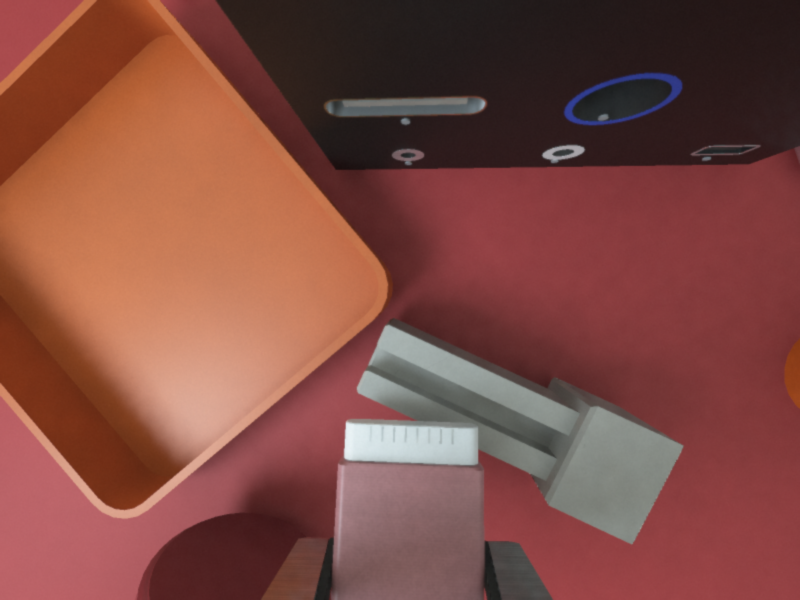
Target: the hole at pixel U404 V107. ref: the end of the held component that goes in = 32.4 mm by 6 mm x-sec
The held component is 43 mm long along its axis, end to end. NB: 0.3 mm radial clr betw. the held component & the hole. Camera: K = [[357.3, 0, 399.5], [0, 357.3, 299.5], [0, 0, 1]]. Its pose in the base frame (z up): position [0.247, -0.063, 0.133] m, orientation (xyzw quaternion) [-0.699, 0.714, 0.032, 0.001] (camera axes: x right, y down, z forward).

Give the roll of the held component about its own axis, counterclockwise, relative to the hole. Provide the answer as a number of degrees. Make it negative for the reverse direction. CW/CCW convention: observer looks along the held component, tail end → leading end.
-1.3

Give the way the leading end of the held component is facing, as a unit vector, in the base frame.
[0.98, -0.05, -0.19]

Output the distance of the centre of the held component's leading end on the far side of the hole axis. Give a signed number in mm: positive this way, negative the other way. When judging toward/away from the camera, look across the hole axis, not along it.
+10.2

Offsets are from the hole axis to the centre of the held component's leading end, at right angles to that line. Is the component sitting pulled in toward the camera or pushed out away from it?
Pushed out away from the camera, 10.2 mm.

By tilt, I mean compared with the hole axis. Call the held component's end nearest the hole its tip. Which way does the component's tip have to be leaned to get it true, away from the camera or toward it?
Toward

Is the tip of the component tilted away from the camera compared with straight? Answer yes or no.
yes

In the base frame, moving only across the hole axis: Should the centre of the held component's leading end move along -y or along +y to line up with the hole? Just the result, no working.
+y

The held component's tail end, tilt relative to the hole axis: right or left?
Left

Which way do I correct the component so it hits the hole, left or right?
left

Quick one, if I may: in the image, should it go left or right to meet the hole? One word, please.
left

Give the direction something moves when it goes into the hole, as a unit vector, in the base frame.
[1.00, -0.02, 0.00]

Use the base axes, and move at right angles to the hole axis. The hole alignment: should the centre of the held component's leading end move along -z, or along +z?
+z

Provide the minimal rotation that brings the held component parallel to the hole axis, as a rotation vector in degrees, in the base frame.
[0, -11, 1]
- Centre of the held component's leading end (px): [411, 422]
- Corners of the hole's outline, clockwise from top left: [323, 100], [487, 97], [481, 113], [331, 116]
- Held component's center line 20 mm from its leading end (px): [409, 509]
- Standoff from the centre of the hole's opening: 71.4 mm
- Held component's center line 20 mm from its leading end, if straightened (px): [411, 501]
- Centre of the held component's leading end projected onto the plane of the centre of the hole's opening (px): [412, 128]
